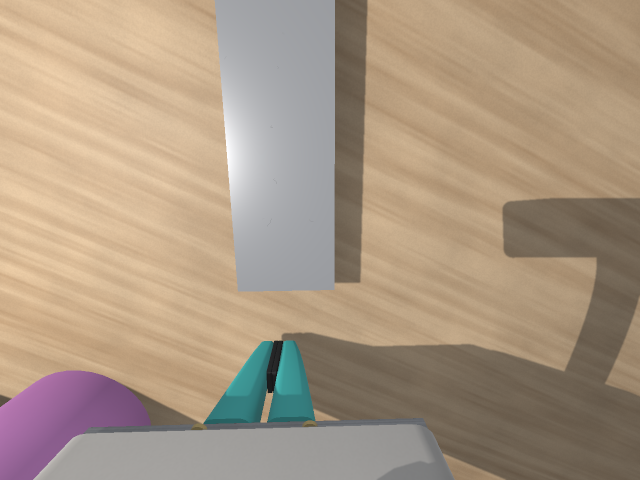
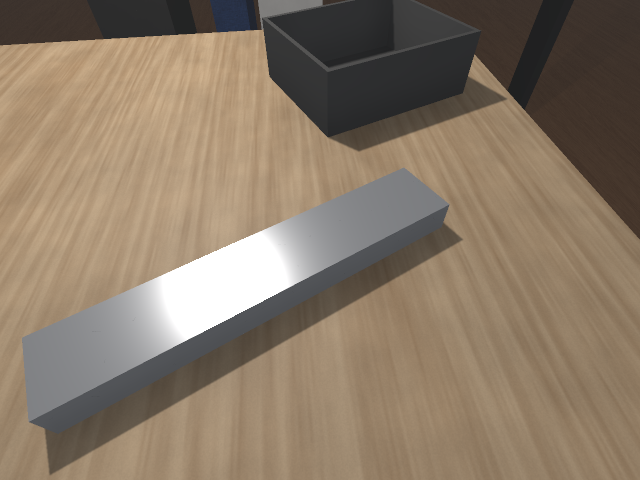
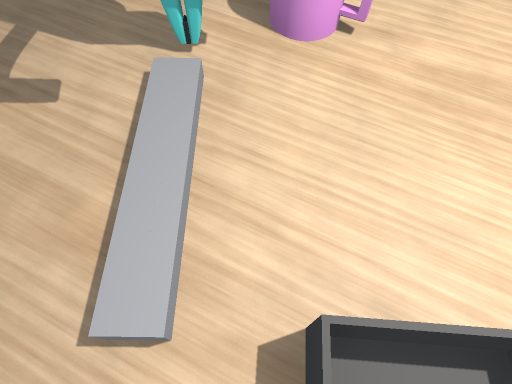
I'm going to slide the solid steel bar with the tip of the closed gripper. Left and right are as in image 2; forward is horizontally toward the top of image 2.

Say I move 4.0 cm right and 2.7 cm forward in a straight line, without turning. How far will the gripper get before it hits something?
About 3.1 cm
